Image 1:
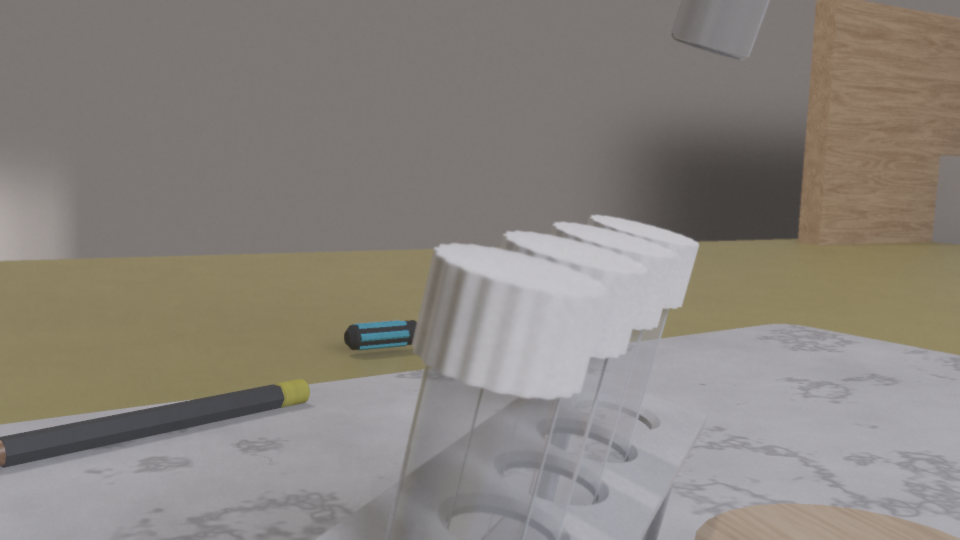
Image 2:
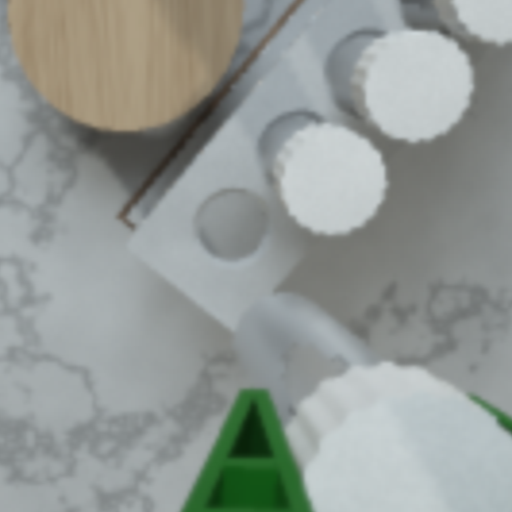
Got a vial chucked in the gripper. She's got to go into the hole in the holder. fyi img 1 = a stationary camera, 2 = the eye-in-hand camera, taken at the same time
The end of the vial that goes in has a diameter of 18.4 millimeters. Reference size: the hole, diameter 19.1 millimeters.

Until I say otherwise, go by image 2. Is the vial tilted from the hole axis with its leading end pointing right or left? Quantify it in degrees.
0°

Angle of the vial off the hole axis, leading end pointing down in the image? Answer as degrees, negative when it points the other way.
8

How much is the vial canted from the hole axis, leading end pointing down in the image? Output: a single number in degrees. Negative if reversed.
8

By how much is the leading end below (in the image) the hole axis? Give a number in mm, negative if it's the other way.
2.1

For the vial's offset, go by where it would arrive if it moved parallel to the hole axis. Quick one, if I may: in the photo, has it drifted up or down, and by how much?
Down, 2.1 mm
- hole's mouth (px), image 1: (614, 410)
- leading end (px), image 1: (707, 49)
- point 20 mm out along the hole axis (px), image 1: (636, 332)
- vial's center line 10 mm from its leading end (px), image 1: (723, 5)
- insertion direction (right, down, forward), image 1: [-0.23, 0.95, 0.19]
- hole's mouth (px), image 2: (233, 228)
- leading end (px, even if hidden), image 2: (282, 341)
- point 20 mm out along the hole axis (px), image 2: (241, 245)
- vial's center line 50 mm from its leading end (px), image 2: (340, 412)
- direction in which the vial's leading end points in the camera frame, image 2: [0.00, -0.15, 0.99]
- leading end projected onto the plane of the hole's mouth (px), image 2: (235, 236)
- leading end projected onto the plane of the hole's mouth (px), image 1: (609, 406)
